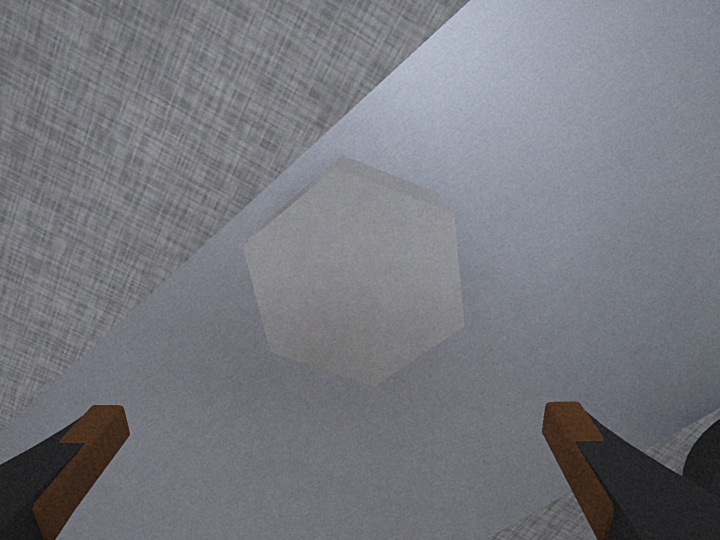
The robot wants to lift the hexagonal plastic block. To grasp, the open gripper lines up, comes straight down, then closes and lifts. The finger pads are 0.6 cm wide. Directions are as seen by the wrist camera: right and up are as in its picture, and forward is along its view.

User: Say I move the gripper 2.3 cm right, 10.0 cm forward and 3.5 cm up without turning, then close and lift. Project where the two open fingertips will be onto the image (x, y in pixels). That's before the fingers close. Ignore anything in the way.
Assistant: (295, 266) and (502, 262)

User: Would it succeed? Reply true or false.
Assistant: false
